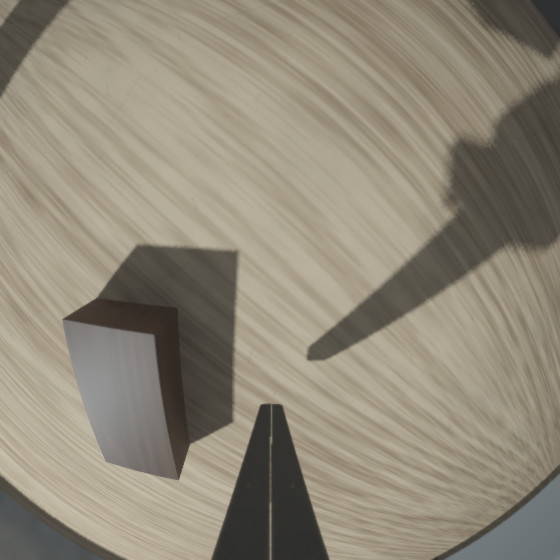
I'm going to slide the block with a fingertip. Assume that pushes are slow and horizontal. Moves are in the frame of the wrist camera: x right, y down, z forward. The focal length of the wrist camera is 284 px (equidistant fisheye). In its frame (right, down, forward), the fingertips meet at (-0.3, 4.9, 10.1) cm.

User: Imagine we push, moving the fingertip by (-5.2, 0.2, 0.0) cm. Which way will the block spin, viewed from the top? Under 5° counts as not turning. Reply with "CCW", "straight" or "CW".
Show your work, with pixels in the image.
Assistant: The push goes from (271, 408) to (146, 403).
In the image, it goes mostly left.
The center of mass is at (133, 396). Projected to the push's height, it's at (129, 402).
The push's line passes through the center of mass.
Pushing left, through the center of mass, slides it with almost no turn.
Answer: straight
